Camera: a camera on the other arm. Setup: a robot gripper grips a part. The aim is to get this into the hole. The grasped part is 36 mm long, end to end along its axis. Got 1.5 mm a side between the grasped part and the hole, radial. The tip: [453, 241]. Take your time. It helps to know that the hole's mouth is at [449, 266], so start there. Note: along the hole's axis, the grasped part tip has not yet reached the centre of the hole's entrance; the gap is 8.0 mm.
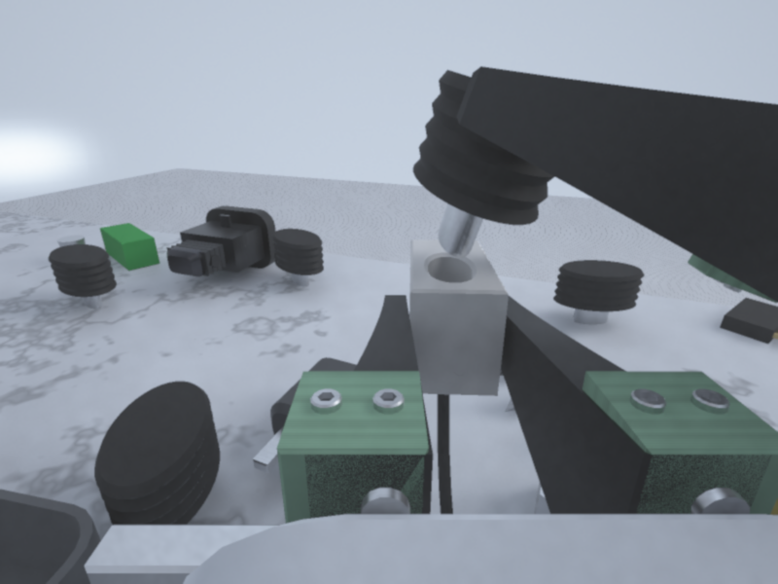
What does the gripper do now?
Tilt the part's rear end 16.1° left and 5.6° away from the camera, pivoting on its tip. Shift the part 4 mm away from the camera. Then slide it straight in.
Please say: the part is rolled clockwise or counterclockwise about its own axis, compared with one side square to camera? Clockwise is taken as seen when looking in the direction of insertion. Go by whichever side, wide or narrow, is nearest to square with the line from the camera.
counterclockwise
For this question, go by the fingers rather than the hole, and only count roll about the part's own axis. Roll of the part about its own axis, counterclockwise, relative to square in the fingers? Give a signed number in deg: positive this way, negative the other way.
19.0
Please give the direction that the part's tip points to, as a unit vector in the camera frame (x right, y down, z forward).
[-0.26, 0.84, 0.47]
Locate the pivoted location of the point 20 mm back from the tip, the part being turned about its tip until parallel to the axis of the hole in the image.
[458, 157]
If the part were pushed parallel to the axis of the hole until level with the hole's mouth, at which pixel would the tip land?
[452, 271]
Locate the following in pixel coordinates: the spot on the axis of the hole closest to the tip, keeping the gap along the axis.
[451, 236]
